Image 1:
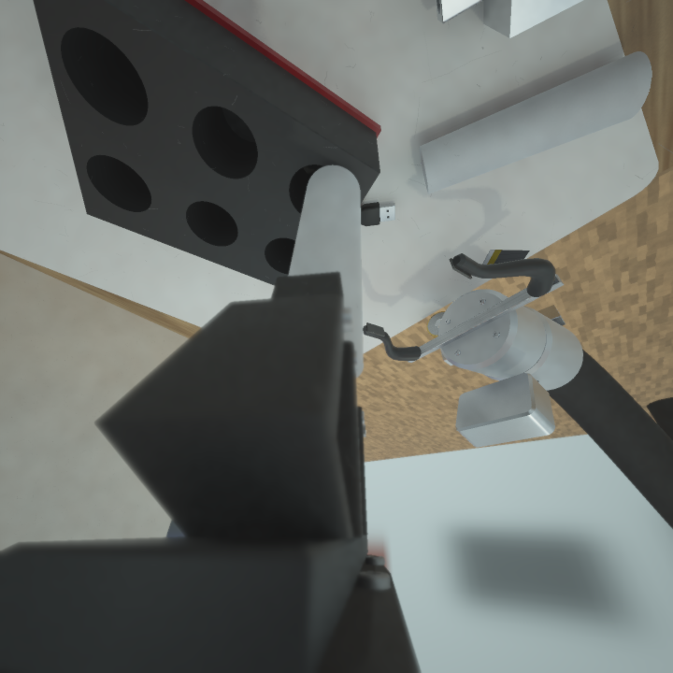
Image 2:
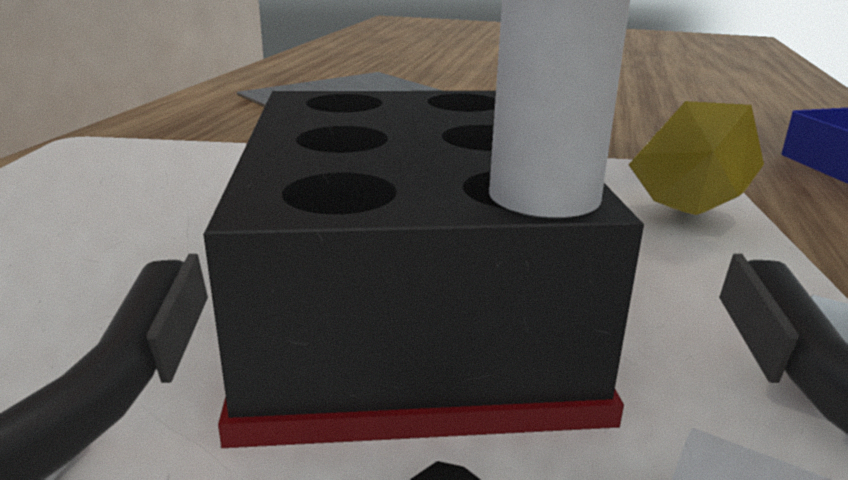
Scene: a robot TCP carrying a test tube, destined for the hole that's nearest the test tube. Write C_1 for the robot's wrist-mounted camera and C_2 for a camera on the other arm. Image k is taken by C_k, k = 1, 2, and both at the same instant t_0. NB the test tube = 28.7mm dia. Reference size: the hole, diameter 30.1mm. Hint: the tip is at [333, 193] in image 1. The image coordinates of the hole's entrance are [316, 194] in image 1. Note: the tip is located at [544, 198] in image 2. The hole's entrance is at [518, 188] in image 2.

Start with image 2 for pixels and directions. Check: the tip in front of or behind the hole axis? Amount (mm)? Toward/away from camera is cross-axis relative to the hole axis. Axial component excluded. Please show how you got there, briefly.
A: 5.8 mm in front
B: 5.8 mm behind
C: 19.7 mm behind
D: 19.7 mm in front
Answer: Image 2: tip at [544, 198], hole at [518, 188]
Image 1: tip at [333, 193], hole at [316, 194]
Let g be the gap along the axis, d the offset away from image 2's camera, and s the offset to the right in image 2
s ≈ 7.1 mm
In image 2 it looks -2.0 mm out along the axis: 0.93 g + 0.36 d - 0.01 s = -2.0
In image 1 it looks 8.7 mm across the axis (right is positive): -0.86 d + 0.52 s = 8.7
Solving: g = 0.2 mm, d = -5.8 mm
Final answer: A

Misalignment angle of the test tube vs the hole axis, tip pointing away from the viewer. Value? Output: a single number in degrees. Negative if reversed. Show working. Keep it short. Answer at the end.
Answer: If it were straight, the test tube would be seen about 69° from end-on
It's seen about 69° from end-on
Its back end leans 69 - 69 = 0°
Final answer: 0
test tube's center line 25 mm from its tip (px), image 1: [331, 219]
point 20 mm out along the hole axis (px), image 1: [313, 215]
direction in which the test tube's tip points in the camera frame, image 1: [0.04, -0.82, 0.58]
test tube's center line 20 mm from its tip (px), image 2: [552, 123]
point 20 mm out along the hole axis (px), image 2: [524, 116]
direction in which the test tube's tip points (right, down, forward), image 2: [-0.02, 0.90, 0.43]
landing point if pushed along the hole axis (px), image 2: [544, 199]
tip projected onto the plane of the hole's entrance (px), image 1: [333, 193]

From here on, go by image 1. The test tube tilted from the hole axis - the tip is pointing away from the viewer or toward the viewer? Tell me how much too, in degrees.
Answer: 0°
